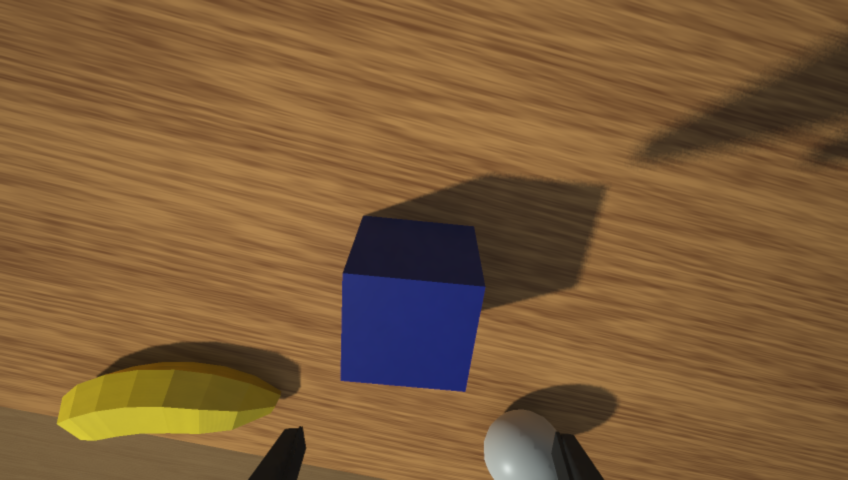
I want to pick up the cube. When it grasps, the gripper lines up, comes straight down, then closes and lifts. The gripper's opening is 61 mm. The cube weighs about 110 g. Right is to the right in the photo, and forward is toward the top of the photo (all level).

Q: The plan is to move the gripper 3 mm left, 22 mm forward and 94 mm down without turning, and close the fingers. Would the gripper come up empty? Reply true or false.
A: true

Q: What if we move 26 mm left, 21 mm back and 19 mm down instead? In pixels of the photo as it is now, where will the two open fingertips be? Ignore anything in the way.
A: (246, 431) and (445, 436)

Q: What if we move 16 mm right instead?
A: (371, 437) and (621, 442)
